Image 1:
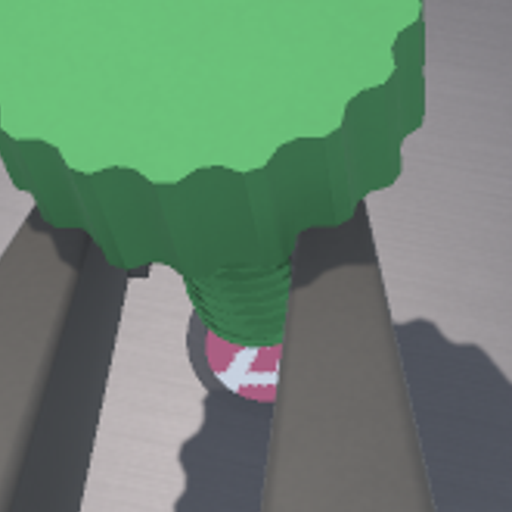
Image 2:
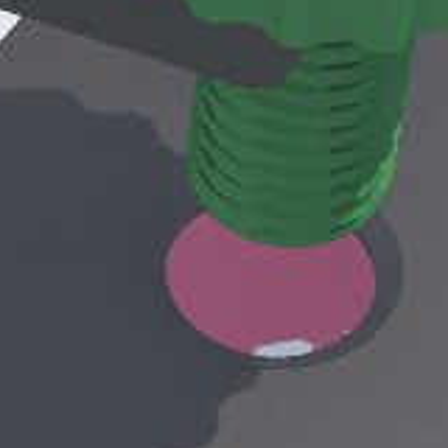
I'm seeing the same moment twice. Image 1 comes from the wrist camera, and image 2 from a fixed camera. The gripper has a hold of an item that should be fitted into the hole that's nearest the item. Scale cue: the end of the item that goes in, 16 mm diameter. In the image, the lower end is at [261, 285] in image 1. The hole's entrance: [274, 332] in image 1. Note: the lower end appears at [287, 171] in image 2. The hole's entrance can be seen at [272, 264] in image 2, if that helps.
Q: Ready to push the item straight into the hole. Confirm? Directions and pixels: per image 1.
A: Yes. It's lined up and straight, so slide it straight in.
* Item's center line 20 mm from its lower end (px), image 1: [238, 192]
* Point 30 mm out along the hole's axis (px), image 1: [242, 200]
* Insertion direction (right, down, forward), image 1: [0.00, 0.53, 0.85]
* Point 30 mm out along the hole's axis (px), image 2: [309, 20]
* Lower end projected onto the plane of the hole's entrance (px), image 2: [273, 263]
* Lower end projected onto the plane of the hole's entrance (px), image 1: [273, 332]
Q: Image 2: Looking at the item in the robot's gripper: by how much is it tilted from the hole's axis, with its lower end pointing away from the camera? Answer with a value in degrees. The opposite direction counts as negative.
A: 0
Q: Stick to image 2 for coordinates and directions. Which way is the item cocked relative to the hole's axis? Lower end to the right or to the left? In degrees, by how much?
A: 0°
